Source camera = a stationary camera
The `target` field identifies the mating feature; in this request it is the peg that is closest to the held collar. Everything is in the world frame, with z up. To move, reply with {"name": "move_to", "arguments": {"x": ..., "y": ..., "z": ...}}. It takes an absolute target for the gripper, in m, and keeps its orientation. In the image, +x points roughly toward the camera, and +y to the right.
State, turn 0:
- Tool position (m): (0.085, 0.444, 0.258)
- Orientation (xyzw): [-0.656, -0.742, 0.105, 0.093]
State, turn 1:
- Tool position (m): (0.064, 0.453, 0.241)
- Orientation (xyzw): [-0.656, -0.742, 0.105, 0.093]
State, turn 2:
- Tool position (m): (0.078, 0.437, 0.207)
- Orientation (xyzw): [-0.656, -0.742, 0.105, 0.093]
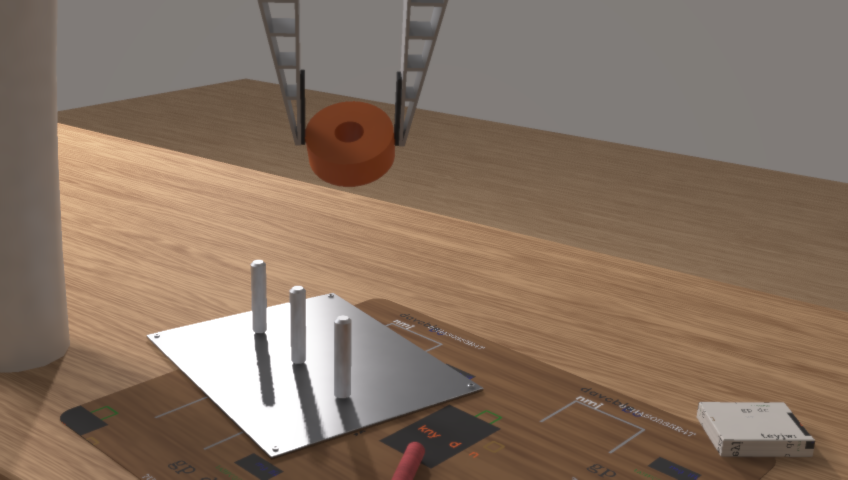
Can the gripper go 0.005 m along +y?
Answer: {"name": "move_to", "arguments": {"x": 0.078, "y": 0.442, "z": 0.207}}
